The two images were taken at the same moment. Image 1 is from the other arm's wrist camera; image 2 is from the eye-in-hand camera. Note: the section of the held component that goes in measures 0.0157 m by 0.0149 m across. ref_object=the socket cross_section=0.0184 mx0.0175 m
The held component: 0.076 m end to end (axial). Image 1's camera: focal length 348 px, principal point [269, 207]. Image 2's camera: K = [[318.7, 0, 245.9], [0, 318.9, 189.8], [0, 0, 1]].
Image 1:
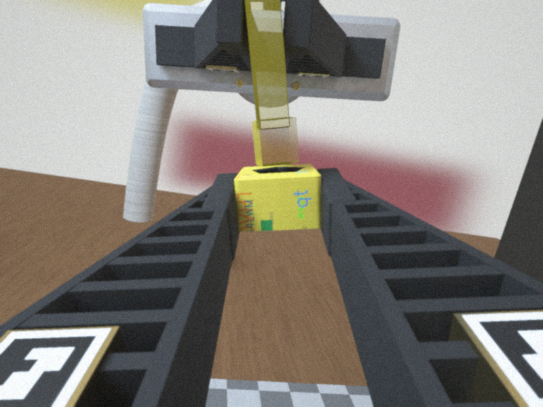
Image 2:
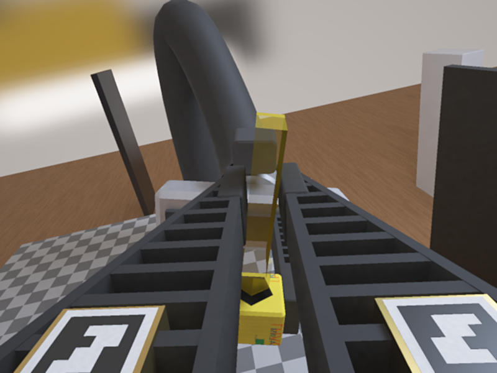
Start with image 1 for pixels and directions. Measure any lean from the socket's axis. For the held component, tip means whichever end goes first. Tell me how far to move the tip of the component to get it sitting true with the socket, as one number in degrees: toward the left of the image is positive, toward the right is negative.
2°
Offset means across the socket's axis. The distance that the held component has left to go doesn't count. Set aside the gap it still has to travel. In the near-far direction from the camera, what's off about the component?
It's too near the camera.
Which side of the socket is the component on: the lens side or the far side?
the lens side
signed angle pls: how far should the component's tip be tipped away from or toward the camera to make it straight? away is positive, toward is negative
+2°
